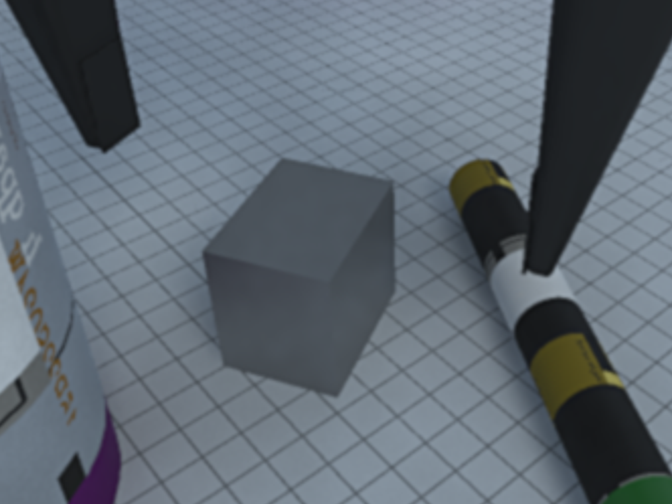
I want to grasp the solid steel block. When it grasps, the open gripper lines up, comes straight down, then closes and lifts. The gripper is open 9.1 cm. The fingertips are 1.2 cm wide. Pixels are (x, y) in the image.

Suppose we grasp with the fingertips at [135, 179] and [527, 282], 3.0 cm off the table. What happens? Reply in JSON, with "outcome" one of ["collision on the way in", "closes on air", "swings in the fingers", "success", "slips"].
{"outcome": "success"}
